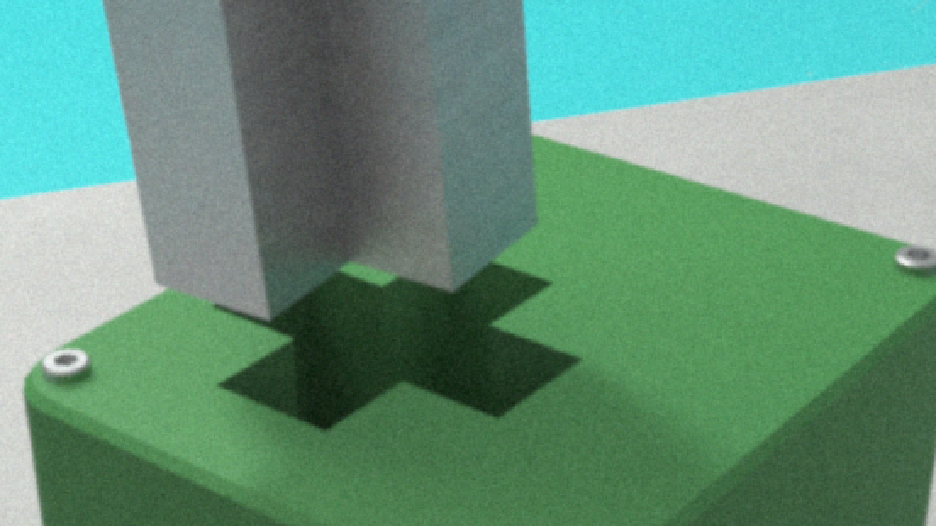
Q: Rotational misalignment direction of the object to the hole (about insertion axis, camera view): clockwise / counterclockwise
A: counterclockwise
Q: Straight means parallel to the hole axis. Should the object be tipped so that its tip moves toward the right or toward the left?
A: Its tip should move toward the left.
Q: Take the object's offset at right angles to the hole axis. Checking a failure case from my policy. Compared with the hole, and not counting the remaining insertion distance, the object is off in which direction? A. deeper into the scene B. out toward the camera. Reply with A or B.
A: B
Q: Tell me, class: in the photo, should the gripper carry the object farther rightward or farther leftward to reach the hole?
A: It should carry it farther rightward.
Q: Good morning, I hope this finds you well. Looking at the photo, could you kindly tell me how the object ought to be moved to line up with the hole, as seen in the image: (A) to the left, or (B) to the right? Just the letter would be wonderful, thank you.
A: B
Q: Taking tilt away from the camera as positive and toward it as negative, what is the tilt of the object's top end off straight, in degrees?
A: -2°
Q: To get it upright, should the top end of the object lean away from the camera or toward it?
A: away
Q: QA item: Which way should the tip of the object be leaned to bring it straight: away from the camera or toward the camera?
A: The tip should be leaned 2° toward the camera.
